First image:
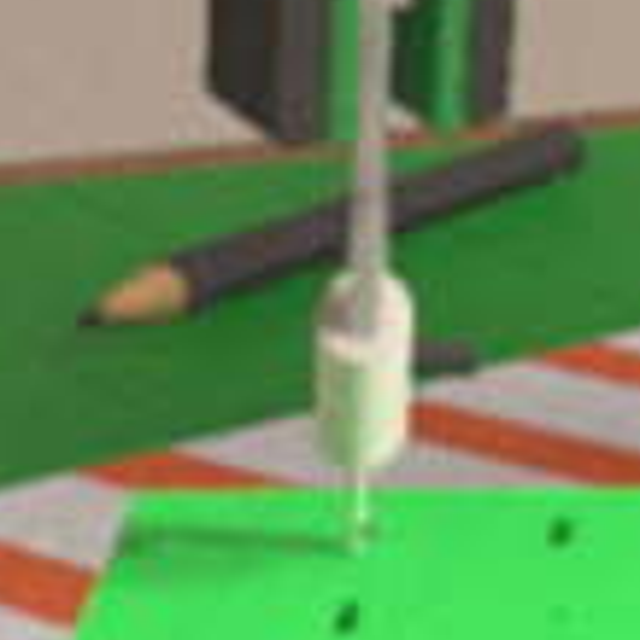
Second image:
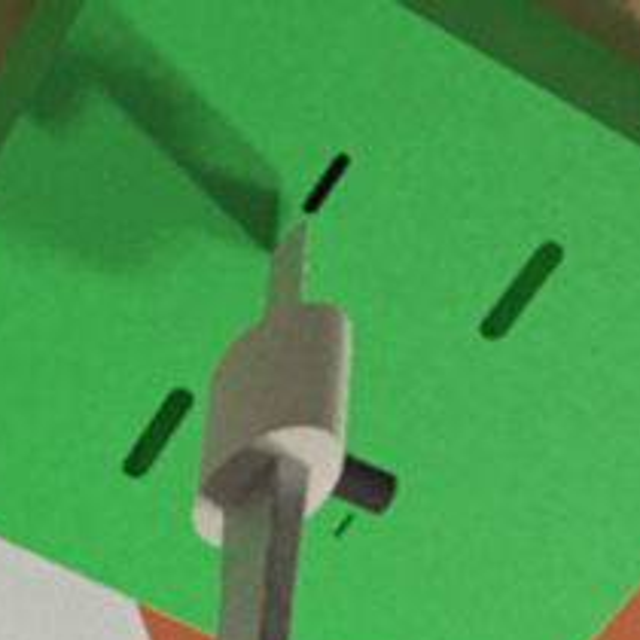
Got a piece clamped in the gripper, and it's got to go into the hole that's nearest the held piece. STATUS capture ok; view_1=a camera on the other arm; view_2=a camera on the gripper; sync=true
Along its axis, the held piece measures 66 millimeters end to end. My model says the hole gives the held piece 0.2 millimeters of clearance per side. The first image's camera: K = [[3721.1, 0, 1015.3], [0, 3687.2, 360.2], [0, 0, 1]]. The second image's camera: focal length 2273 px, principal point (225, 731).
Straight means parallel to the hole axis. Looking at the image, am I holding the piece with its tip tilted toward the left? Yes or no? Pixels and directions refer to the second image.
No
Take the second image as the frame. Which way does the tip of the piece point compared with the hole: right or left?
Right
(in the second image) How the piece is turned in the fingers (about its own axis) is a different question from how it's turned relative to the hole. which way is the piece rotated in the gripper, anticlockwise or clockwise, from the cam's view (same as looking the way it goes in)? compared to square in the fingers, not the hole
clockwise
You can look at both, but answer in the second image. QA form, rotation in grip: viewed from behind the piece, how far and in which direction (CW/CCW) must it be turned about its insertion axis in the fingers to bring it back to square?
30° CCW
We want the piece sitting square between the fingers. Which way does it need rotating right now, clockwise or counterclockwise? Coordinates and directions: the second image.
It needs rotating counterclockwise, by 30°.
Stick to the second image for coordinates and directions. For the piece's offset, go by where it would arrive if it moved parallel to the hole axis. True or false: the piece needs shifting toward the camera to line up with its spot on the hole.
True
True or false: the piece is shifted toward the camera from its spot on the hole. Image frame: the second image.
False
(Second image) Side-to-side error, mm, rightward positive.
-2.7 mm
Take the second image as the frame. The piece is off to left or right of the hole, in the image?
Left
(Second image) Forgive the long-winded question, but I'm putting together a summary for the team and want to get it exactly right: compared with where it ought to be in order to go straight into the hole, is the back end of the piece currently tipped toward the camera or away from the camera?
Away
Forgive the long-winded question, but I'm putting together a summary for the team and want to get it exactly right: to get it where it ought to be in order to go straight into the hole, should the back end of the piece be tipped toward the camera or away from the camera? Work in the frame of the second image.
Toward
